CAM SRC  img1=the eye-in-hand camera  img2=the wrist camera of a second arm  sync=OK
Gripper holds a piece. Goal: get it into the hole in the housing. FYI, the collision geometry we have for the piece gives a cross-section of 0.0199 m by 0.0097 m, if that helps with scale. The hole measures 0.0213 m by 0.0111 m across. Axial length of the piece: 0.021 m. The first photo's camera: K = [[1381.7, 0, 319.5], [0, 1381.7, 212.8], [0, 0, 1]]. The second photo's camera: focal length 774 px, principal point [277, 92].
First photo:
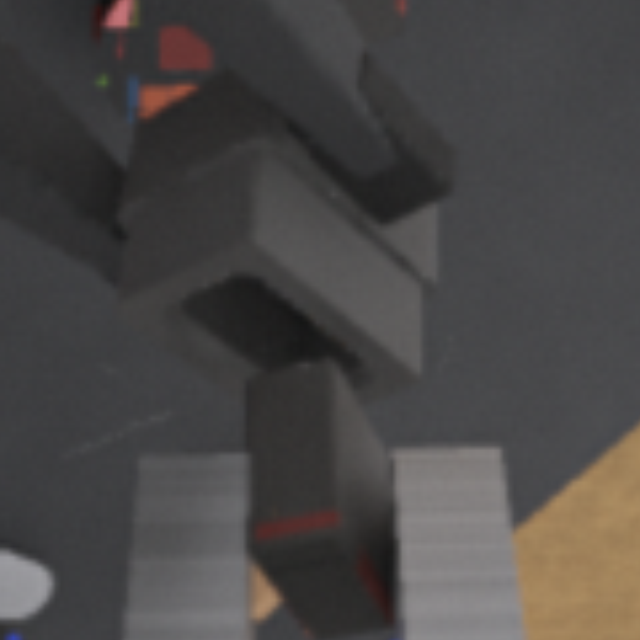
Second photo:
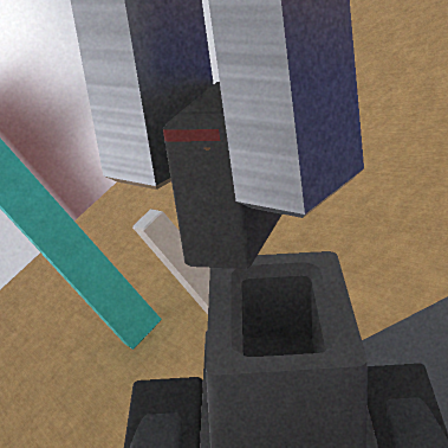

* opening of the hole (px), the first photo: [270, 345]
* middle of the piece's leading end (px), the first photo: [320, 417]
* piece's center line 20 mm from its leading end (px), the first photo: [323, 585]
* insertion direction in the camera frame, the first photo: [0.05, -0.75, 0.66]
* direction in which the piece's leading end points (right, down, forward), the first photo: [-0.02, -0.71, 0.70]
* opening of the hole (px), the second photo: [279, 304]
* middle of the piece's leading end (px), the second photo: [240, 235]
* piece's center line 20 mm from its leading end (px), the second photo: [222, 104]
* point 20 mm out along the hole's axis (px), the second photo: [276, 176]
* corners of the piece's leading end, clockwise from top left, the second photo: [234, 207], [284, 208], [247, 269], [190, 266]
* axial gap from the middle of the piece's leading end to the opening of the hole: 9.7 mm
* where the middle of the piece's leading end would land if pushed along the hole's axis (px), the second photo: [242, 295]
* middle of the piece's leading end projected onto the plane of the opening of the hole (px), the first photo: [324, 343]

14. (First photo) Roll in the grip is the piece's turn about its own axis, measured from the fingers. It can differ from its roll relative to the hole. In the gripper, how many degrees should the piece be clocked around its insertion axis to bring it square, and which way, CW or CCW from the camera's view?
18° CW

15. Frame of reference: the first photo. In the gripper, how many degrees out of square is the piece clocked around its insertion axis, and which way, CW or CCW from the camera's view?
18° CCW

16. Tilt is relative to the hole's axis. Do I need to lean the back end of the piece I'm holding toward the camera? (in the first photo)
No.

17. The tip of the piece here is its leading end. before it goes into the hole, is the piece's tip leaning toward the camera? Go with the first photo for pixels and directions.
no

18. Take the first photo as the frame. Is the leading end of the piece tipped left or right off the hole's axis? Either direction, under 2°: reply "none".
left

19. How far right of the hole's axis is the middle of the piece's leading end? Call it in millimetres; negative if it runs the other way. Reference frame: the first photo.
6.0

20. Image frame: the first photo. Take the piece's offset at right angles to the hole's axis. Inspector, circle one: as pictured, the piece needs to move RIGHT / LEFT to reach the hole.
Left

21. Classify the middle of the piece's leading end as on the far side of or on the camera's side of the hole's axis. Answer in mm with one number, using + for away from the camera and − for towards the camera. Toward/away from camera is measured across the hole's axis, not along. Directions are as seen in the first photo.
-1.3

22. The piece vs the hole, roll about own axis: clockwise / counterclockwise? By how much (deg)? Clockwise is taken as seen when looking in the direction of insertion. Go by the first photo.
clockwise, 20°

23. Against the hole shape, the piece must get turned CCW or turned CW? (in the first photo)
CCW
